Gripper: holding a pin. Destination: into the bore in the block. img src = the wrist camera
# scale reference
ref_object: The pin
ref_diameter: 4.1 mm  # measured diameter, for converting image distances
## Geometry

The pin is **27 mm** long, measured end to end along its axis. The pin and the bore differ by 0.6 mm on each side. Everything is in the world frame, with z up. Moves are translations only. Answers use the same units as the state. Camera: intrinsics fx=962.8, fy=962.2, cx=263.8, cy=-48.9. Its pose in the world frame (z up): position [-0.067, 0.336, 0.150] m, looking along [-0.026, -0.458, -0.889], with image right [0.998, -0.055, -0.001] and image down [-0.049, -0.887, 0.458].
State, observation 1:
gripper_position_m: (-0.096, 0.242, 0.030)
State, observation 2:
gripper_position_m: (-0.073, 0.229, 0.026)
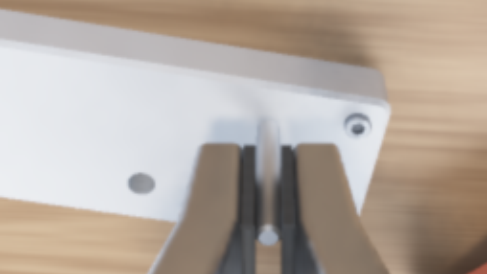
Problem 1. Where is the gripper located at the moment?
(-0.073, 0.229, 0.026)
